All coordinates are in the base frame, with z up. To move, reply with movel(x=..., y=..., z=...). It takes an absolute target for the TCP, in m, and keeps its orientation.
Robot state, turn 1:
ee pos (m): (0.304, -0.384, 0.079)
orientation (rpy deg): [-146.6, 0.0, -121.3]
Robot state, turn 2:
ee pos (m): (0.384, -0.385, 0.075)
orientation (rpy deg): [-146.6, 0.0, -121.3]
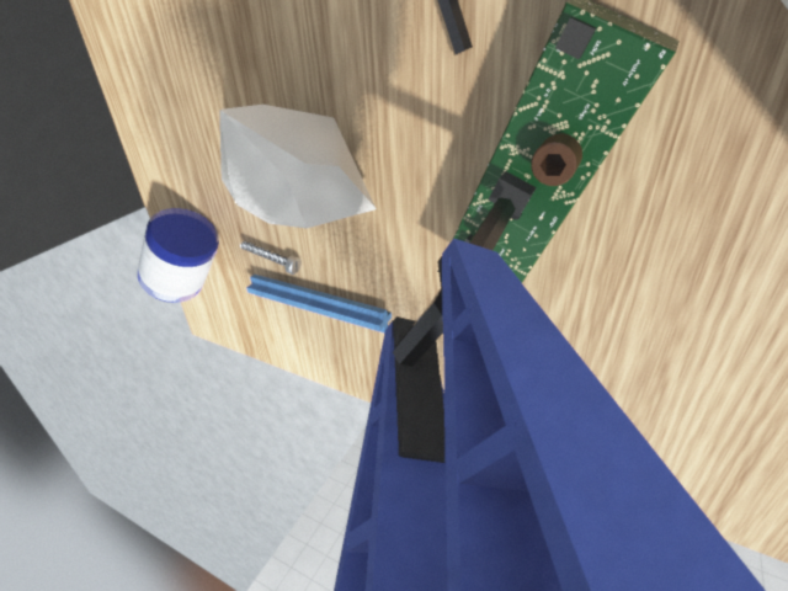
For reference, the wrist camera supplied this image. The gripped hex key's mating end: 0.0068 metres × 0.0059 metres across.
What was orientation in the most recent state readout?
[-146.6, 0.0, -121.3]
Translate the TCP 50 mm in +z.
movel(x=0.384, y=-0.385, z=0.125)
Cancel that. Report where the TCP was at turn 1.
(0.304, -0.384, 0.079)
